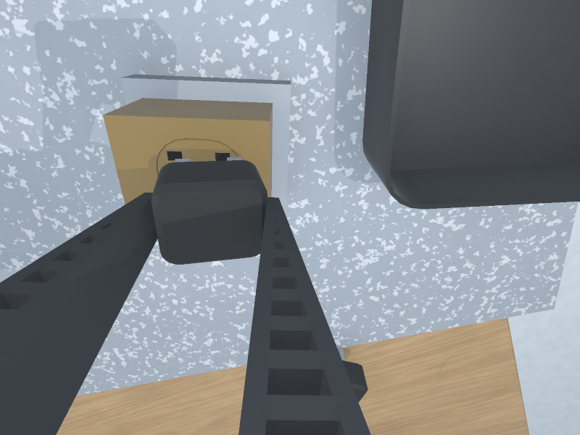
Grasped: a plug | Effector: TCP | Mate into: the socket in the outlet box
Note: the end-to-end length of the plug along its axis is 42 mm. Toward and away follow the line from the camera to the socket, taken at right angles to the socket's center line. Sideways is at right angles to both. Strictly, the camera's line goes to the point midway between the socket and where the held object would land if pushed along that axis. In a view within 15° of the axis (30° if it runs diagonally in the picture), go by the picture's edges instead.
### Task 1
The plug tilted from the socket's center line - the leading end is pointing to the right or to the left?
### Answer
left
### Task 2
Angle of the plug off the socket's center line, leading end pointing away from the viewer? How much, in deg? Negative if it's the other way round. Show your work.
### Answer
Leading end at (210, 181)
30 mm back along its center line: (212, 211)
If it were straight, that would be at (194, 212)
The difference has a component of 8.9 px toward the viewer
At about 2.25 px/mm, that's 8.9 / 2.25 = 4.0 mm
Its tail end leans asin(4.0 / 30) = 8° that way, so its leading end points away from the viewer
=> 8
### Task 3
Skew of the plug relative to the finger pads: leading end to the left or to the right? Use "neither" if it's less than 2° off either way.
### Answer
left
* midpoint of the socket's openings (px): (200, 175)
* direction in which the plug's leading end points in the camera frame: [-0.24, -0.47, 0.85]
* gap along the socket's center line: 5.9 mm
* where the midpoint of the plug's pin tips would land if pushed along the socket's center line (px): (213, 176)
